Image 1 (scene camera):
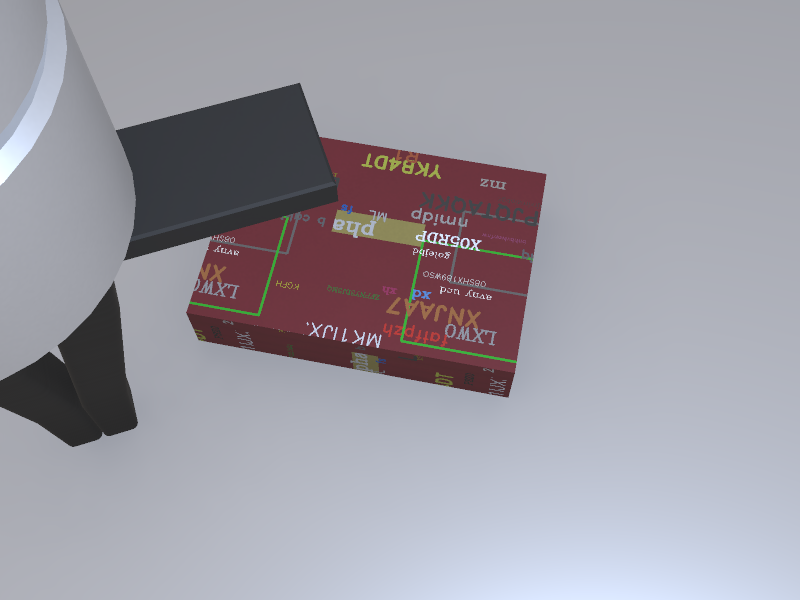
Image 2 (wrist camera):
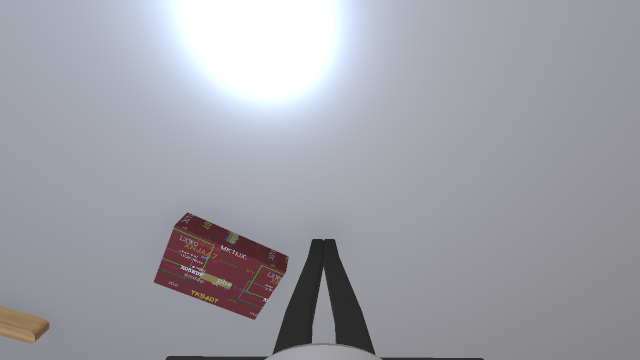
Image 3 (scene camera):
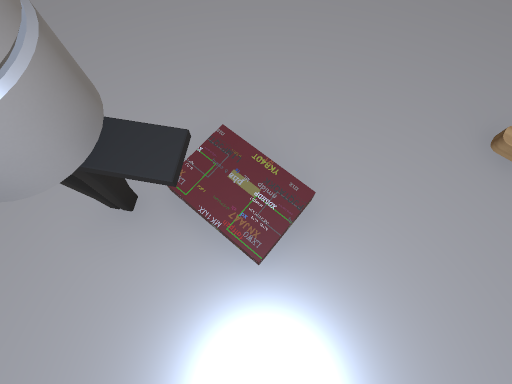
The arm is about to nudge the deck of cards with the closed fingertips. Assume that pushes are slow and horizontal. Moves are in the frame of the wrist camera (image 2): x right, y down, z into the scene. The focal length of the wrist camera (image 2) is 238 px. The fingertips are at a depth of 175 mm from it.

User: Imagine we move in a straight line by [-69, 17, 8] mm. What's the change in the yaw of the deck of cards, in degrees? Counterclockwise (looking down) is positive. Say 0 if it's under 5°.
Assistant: -16

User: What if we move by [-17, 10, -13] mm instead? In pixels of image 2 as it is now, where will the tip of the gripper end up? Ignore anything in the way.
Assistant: [299, 265]

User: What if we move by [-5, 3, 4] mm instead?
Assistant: [316, 248]

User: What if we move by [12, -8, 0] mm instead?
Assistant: [339, 235]

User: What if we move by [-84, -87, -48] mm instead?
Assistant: [166, 107]
